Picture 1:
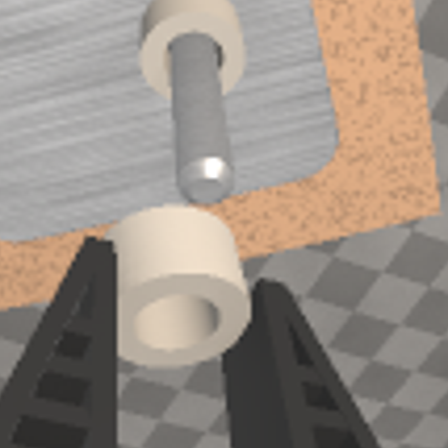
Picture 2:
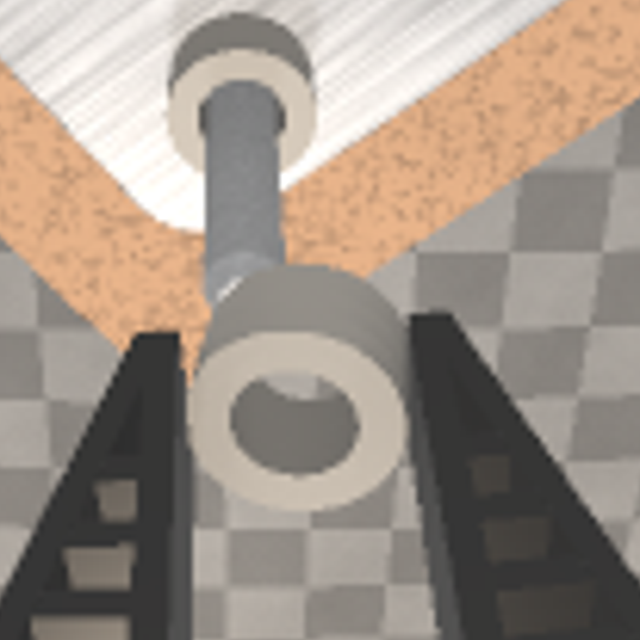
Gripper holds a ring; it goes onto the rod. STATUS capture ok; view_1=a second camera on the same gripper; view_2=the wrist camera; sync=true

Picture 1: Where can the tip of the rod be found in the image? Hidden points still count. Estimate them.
(206, 190)

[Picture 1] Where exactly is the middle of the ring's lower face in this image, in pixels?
(164, 254)

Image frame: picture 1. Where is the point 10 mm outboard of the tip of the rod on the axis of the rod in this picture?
(210, 231)

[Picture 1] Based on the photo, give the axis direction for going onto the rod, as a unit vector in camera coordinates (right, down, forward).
[-0.03, -0.52, 0.85]

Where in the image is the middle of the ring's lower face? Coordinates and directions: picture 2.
(307, 350)

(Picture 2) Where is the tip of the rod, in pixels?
(245, 298)

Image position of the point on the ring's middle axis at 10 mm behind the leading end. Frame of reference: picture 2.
(297, 408)

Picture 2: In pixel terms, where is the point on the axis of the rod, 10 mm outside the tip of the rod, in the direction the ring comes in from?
(246, 354)

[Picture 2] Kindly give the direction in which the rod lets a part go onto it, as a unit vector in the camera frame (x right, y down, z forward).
[-0.04, -0.44, 0.90]

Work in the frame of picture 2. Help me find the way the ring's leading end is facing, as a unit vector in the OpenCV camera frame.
[0.11, -0.37, 0.92]

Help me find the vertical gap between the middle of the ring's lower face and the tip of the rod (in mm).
14.2 mm

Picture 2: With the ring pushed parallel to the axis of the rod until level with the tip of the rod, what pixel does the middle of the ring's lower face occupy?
(301, 271)

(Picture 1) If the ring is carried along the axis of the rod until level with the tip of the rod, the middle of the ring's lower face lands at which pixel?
(162, 195)

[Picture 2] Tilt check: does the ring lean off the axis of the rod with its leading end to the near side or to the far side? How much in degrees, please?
Far side, 4°

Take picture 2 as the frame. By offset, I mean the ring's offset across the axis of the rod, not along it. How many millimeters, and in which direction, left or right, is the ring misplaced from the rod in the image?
6.1 mm, right

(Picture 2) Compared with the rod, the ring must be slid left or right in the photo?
Left
